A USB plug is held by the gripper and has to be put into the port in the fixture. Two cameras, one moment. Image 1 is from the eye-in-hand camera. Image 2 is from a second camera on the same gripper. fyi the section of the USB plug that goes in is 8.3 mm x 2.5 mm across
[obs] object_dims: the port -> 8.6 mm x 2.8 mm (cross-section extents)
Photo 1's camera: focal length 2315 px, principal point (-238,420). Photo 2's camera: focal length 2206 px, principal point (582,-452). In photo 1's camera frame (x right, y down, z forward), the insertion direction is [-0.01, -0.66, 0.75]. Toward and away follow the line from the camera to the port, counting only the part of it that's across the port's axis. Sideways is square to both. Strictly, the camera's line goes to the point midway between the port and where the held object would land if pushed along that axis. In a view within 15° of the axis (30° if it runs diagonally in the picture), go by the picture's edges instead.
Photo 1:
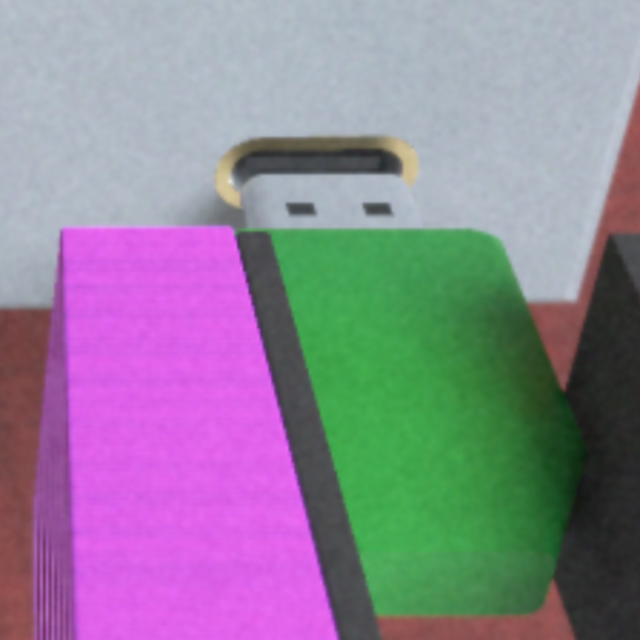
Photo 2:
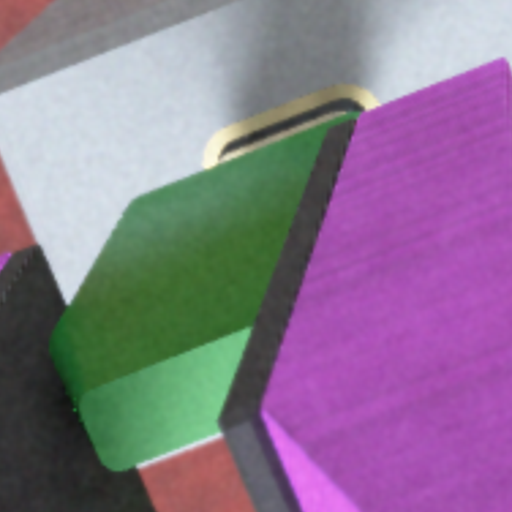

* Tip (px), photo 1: (323,192)
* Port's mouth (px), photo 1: (316,172)
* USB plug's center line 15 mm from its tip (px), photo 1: (382,381)
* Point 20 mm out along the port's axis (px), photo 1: (405,438)
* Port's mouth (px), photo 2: (294,143)
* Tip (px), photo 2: (288,153)
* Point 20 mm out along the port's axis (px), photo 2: (215,291)
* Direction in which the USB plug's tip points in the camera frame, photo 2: [0.01, -0.07, 1.00]
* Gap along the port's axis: 1.7 mm
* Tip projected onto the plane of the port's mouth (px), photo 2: (294,143)
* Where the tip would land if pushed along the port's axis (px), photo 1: (316,172)
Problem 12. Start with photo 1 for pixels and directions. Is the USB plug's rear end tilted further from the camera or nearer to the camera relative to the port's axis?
Nearer
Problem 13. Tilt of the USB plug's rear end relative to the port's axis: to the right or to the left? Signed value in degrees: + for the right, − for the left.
-0.6
